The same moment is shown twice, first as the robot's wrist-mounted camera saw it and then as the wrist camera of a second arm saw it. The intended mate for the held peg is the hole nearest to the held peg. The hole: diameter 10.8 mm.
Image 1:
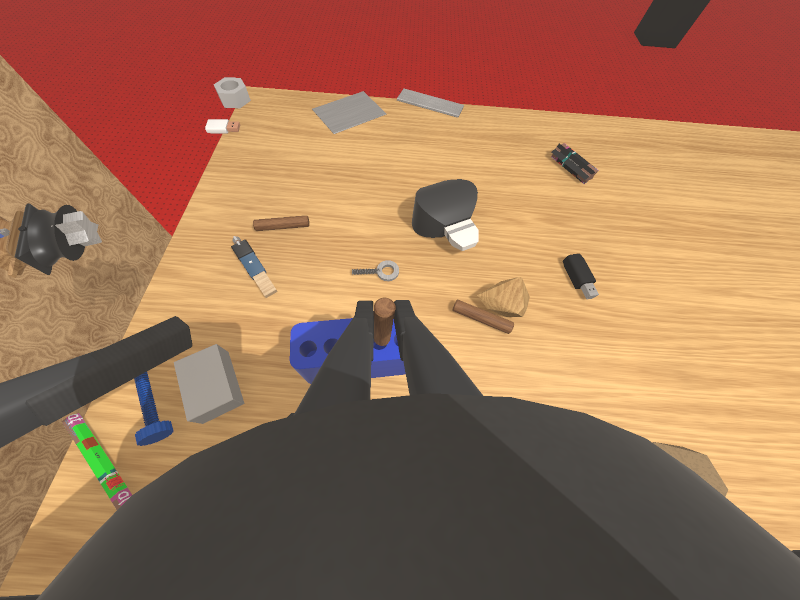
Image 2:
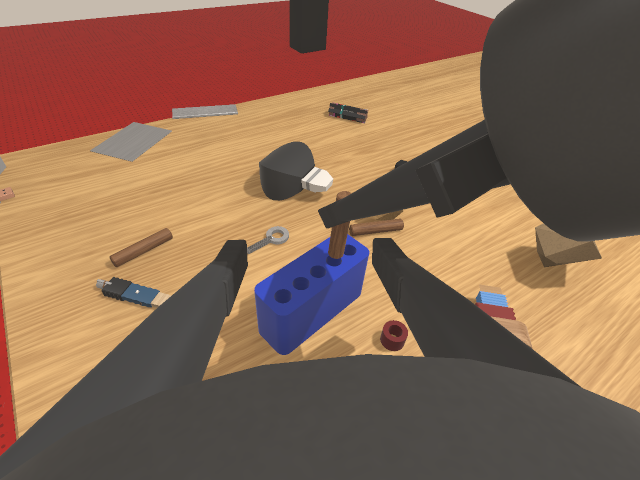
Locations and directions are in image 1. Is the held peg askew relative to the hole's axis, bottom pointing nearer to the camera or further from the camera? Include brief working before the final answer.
If it were straight, the held peg would be seen about 20° from end-on
It's seen about 18° from end-on
Its upper end leans 20 - 18 = 2° nearer to the camera, so its bottom points further from the camera
So: further
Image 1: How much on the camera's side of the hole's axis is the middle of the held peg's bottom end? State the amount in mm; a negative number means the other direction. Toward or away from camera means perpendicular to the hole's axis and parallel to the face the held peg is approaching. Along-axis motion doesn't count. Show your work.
Image 1: bottom at [382, 338], hole at [379, 341]
Image 2: bottom at [335, 253], hole at [333, 260]
Let g be the gap along the axis, d the offset away from image 1's camera, and s the offset to the right in image 1
s ≈ 1.7 mm
In image 1 it looks 2.3 mm out along the axis: 0.33 g + 0.95 d - 0.01 s = 2.3
In image 2 it looks 4.6 mm out along the axis: 0.69 g + 0.53 d + 0.5 s = 4.6
Solving: g = 4.9 mm, d = 0.8 mm
So: -0.8
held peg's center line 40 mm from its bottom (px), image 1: [384, 313]
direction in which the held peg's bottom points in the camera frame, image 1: [-0.06, 0.42, 0.91]
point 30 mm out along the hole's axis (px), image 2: [337, 227]
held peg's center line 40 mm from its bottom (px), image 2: [343, 207]
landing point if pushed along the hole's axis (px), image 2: [335, 258]
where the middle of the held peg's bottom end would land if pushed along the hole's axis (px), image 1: [381, 340]
